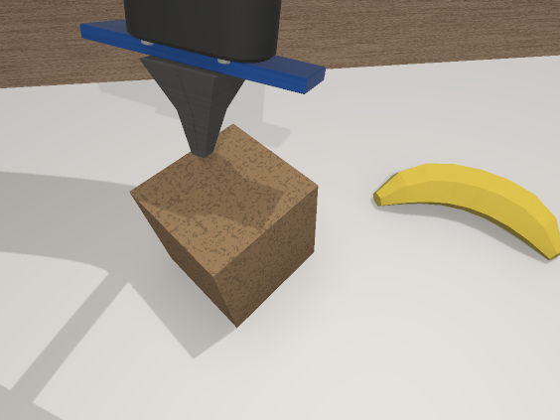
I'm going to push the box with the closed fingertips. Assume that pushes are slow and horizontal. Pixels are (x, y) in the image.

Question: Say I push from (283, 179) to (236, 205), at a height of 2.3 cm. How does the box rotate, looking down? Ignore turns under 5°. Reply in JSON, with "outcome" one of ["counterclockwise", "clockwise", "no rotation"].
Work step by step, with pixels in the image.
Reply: In the image, it goes mostly left.
The center of mass is at (235, 226). Projected to the push's height, it's at (238, 239).
The push's line passes above the center of mass.
Pushing left, above the center of mass, turns it counterclockwise.
Answer: {"outcome": "counterclockwise"}
